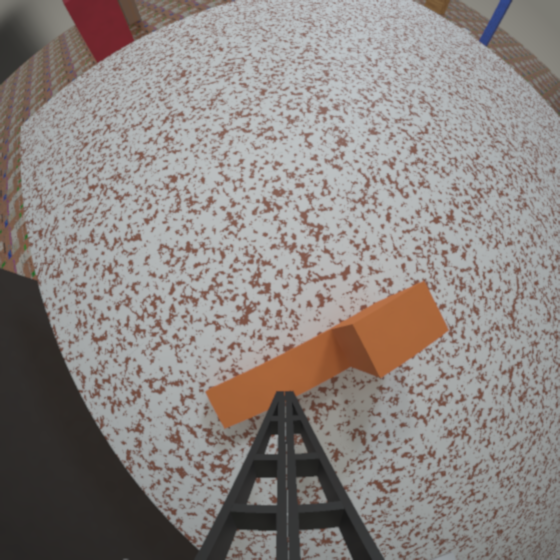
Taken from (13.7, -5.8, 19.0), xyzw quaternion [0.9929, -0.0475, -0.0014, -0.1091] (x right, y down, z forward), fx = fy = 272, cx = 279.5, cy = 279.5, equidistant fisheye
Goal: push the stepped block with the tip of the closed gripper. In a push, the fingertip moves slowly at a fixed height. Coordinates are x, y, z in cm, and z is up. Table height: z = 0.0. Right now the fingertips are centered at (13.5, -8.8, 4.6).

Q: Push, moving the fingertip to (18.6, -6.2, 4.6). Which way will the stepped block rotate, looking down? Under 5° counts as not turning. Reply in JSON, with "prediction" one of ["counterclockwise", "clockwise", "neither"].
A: {"prediction": "neither"}

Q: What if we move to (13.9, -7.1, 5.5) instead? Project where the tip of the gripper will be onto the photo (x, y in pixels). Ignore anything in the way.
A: (291, 364)

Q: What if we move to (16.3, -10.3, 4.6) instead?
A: (340, 415)

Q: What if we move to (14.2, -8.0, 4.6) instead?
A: (298, 380)
